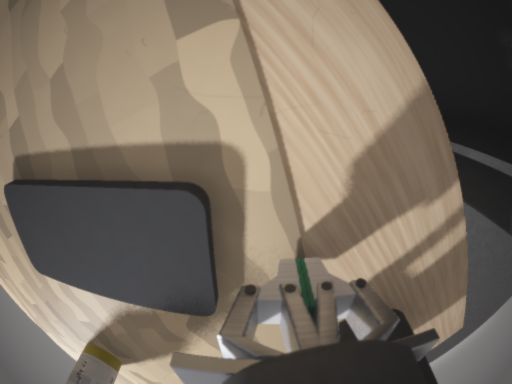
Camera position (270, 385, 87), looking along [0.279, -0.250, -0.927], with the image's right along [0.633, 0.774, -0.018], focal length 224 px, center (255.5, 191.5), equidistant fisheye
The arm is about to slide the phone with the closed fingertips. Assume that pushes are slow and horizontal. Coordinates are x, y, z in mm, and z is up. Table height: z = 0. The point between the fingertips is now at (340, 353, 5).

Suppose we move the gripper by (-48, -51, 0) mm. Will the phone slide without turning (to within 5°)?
Yes.
